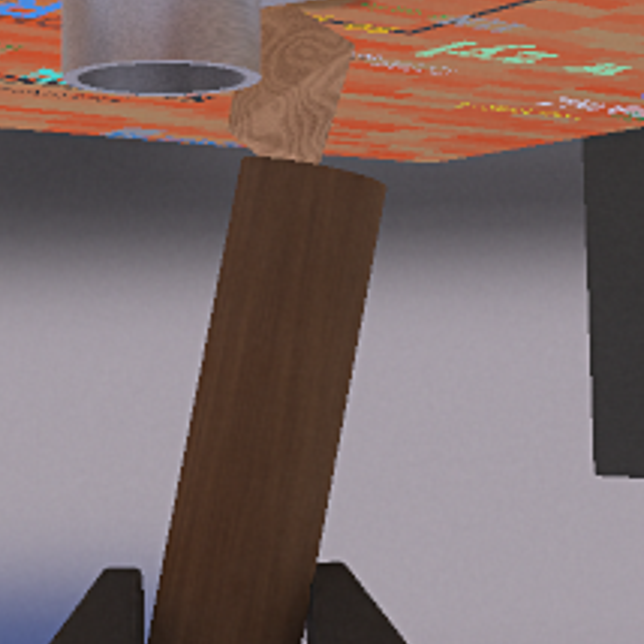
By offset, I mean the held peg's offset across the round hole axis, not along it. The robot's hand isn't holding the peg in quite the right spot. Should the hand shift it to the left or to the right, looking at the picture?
It should shift it to the left.
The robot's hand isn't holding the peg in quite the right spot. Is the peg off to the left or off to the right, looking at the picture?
It's off to the right.
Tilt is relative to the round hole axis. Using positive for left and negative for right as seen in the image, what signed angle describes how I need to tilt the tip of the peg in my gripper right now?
12°
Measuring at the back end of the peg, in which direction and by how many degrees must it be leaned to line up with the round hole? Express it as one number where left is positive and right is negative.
-12°
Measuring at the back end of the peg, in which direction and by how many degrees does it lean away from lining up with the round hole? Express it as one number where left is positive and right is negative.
+12°
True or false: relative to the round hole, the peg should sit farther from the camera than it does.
True
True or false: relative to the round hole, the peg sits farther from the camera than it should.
False
